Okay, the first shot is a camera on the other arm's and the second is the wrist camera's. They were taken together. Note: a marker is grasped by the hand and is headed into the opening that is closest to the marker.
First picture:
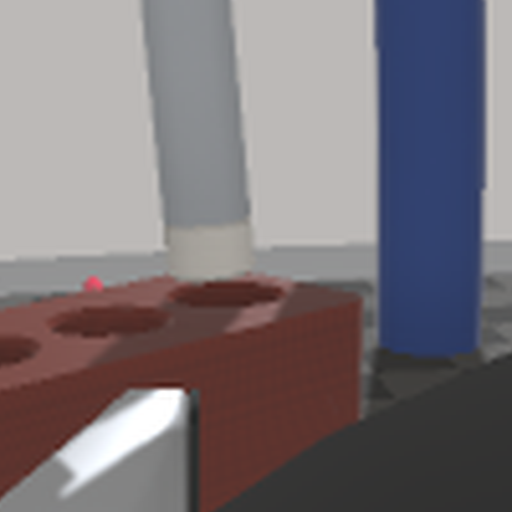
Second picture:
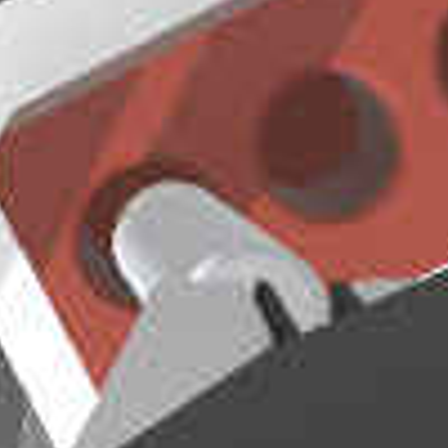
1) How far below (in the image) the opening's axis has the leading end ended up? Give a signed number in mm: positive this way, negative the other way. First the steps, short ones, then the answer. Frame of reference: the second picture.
Leading end at [172, 240], opening at [152, 235]
Gap along the axis ≈ 4.0 mm
Pushed straight in, it lands at [170, 236]
Its miss has a component of 1.2 px down in the image
Scale that way ≈ 7.16 px/mm
Offset = 1.2 / 7.16 = 0.2 mm
Final answer: 0.2

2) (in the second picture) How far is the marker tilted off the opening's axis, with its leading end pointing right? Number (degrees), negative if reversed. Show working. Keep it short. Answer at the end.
Leading end at [172, 240]
30 mm back along its center line: [201, 270]
If it were straight, that would be at [184, 270]
The difference has a component of 16.9 px right
At about 8.22 px/mm, that's 16.9 / 8.22 = 2.1 mm
Its tail end leans asin(2.1 / 30) = 4° that way, so its leading end points left
Final answer: -4
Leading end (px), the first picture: [212, 273]
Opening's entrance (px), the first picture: [226, 294]
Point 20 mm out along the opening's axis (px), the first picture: [223, 187]
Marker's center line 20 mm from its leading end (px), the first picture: [202, 167]
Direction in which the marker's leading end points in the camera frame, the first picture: [0.09, 0.93, 0.36]
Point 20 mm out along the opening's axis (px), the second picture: [158, 254]
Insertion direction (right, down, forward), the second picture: [0.00, -0.20, 0.98]
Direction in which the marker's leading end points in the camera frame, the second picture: [-0.07, -0.20, 0.98]
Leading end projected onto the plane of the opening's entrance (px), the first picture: [212, 295]
